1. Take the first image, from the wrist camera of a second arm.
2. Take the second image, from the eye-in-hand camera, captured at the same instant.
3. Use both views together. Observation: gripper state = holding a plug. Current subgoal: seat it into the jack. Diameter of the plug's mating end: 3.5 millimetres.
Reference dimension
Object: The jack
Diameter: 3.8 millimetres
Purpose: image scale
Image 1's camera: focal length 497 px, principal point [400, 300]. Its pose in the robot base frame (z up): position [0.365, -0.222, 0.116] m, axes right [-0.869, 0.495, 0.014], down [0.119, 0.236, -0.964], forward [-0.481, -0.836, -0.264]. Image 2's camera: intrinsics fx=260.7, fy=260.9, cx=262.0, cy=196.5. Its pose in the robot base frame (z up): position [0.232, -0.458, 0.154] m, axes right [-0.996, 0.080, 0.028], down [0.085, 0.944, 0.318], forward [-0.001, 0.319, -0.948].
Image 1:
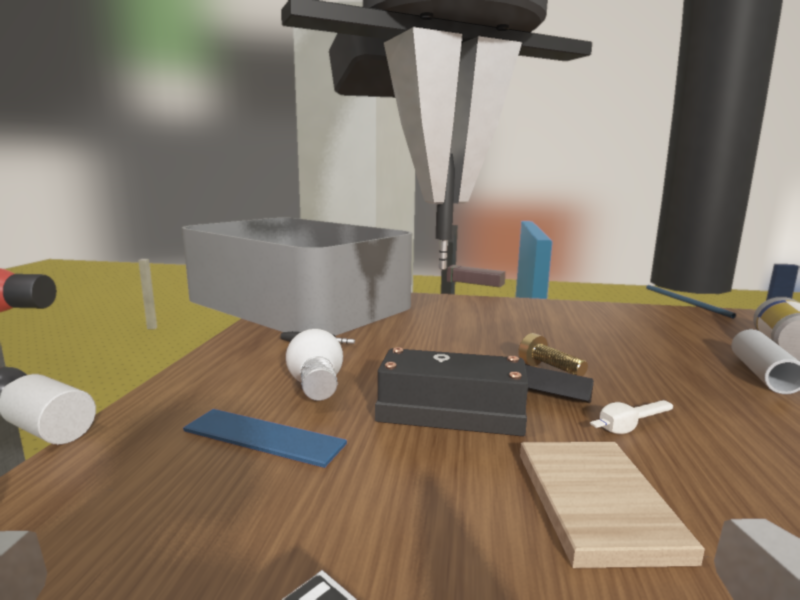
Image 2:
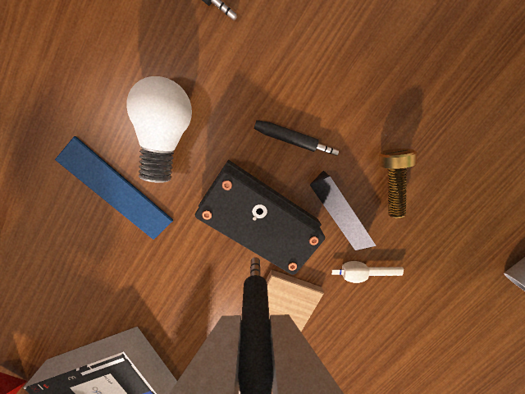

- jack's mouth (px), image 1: [441, 357]
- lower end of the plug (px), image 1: [442, 269]
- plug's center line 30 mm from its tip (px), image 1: [445, 202]
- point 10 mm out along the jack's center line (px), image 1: [442, 337]
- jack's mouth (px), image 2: [259, 211]
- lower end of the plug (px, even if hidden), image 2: [255, 260]
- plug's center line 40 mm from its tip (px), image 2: [255, 360]
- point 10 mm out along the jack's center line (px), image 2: [260, 219]
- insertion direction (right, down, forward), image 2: [-0.03, -0.32, 0.95]
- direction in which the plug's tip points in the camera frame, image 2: [-0.03, -0.33, 0.95]
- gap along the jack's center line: 44.2 mm
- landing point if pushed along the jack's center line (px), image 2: [255, 214]
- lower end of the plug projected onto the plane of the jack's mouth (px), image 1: [439, 359]
